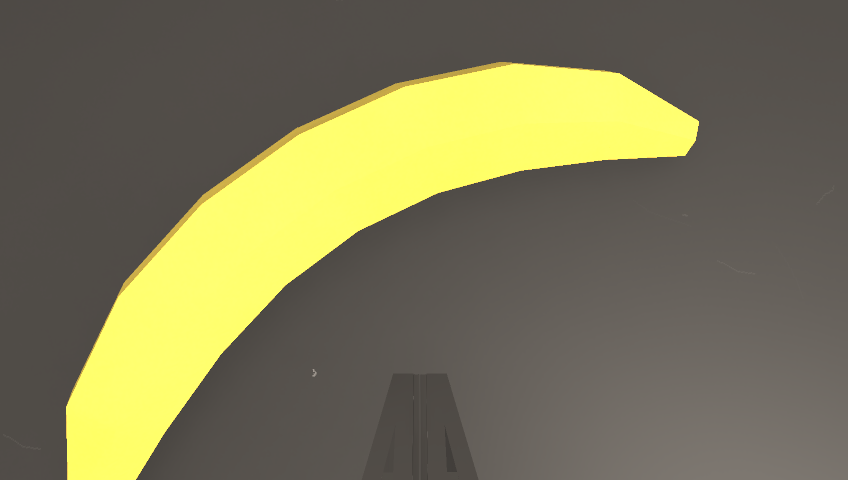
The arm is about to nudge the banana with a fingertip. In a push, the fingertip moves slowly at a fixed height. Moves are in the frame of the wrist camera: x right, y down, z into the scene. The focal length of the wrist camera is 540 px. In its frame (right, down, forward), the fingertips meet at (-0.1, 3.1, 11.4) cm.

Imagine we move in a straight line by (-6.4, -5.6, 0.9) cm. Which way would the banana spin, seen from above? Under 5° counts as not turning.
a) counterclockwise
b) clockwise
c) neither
b

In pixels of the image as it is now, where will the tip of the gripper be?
(138, 128)

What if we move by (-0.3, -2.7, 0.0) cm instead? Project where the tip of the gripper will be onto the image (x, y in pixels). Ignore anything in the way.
(407, 257)
